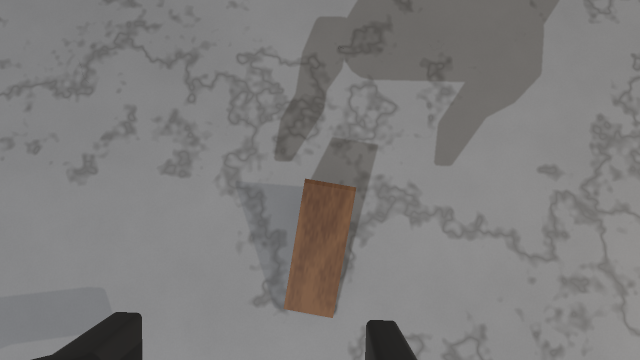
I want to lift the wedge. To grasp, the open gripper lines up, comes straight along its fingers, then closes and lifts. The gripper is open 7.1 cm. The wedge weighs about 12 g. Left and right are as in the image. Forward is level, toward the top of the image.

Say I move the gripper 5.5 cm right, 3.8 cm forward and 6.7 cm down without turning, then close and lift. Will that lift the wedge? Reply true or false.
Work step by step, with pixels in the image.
Open fingertips: (316, 234) and (458, 238)
Their height above the table: 0.6 cm
Way in: a finger hits the wedge at (314, 219).
Answer: false
